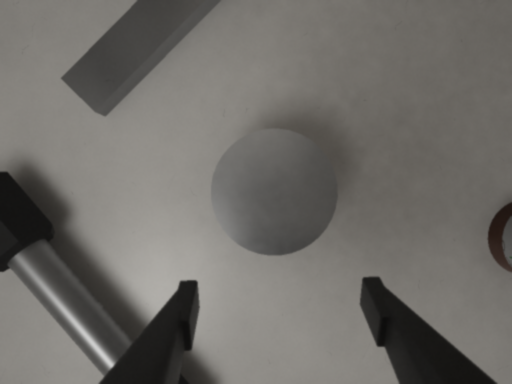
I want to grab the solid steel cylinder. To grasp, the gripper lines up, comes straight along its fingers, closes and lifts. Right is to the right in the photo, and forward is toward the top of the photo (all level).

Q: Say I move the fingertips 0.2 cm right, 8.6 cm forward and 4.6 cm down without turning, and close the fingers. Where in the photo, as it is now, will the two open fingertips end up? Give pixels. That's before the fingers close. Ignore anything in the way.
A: [215, 98] and [341, 97]

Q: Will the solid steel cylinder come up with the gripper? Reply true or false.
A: false

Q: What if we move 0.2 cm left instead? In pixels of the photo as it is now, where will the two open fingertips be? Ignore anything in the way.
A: [193, 294] and [355, 291]

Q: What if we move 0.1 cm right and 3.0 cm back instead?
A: [202, 368] and [362, 365]

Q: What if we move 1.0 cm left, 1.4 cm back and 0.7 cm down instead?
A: [176, 322] and [331, 319]

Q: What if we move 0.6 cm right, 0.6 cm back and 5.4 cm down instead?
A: [225, 276] and [344, 274]
